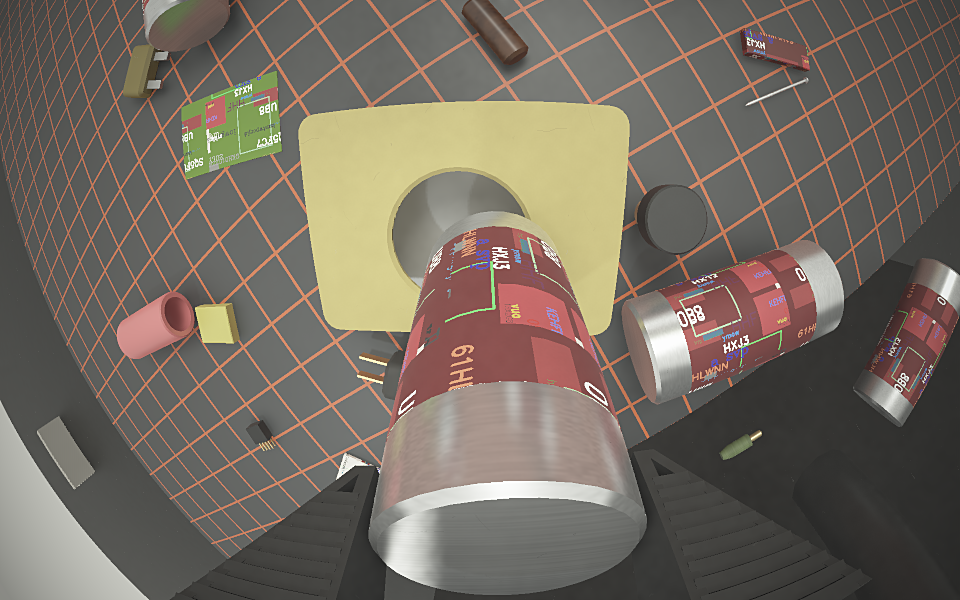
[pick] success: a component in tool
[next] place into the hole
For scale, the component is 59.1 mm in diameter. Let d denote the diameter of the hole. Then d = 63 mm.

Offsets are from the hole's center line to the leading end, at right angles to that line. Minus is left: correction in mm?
-18.3 mm
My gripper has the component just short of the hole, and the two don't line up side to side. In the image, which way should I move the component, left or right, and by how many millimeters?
Left, 18.3 mm
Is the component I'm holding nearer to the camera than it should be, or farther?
It's farther than it should be.
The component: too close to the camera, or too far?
Too far
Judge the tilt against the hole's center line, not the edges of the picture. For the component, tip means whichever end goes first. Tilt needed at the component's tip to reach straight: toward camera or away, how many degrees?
Away, 6°
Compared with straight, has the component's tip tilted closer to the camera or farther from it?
Closer to the camera.
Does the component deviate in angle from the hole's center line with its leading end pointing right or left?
left
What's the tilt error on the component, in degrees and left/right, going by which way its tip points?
5° left
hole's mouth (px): [458, 241]
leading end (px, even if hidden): [494, 272]
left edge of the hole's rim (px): [391, 227]
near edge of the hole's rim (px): [472, 173]
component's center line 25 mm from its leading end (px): [496, 303]
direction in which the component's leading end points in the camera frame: [0.00, -0.53, 0.85]
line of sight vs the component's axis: 28 degrees
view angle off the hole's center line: 18 degrees
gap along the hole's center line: 6.2 mm
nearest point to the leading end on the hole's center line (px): [457, 245]
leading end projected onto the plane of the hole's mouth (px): [494, 267]
